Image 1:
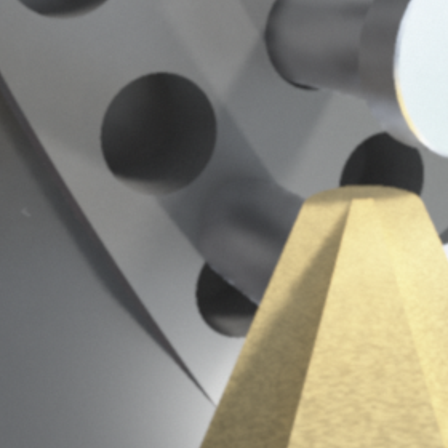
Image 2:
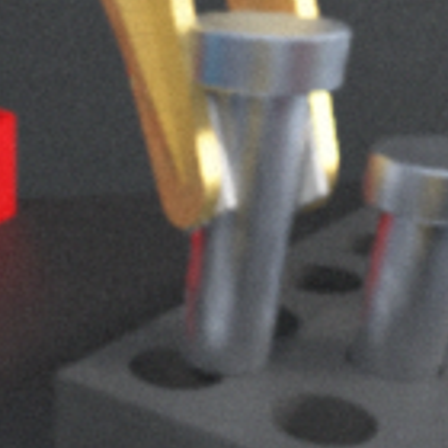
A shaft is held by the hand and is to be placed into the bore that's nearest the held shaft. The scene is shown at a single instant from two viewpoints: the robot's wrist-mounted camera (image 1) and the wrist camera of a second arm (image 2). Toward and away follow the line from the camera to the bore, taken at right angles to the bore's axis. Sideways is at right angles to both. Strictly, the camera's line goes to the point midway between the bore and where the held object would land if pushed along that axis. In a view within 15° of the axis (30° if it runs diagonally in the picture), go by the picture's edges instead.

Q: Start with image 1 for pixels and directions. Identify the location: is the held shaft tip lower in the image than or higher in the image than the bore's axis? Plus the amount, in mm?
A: 9.5 mm higher
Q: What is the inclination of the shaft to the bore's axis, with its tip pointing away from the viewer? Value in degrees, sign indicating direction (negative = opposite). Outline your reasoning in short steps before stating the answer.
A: If it were straight, the shaft would be seen about 32° from end-on
It's seen about 32° from end-on
Its tail end leans 32 - 32 = 0°
=> 0
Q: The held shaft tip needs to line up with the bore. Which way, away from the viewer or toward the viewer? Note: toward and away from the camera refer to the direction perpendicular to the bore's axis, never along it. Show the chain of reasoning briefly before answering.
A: Image 1: tip at x=245, y=227, bore at x=247, y=286
Image 2: tip at x=223, y=357, bore at x=177, y=367
Let g be the gap along the axis, d the offset away from image 1's camera, and s the offset downward in image 1
s ≈ -9.5 mm
In image 1 it looks -7.4 mm out along the axis: 0.56 g + 0.83 d + 0.04 s = -7.4
In image 2 it looks 3.2 mm out along the axis: 0.9 g - 0.43 d + 0.07 s = 3.2
Solving: g = 0.2 mm, d = -8.6 mm
=> away
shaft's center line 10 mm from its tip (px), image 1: x=268, y=242
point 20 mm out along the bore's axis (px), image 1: x=296, y=323
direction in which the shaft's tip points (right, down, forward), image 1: [-0.57, -0.13, 0.81]
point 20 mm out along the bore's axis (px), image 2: x=186, y=285
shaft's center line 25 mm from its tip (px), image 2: x=237, y=254
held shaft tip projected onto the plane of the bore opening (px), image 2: x=223, y=358
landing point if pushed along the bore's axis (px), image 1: x=244, y=227
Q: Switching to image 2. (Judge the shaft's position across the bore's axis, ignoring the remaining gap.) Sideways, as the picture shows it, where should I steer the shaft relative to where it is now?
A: Further left
